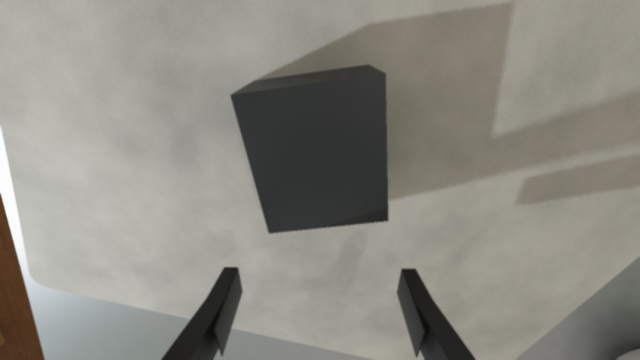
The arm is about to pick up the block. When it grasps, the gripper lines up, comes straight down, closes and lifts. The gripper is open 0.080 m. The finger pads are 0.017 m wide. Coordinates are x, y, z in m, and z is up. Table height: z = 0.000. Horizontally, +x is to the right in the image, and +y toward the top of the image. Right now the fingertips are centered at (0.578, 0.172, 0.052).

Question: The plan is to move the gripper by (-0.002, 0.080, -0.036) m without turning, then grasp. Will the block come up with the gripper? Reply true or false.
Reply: true
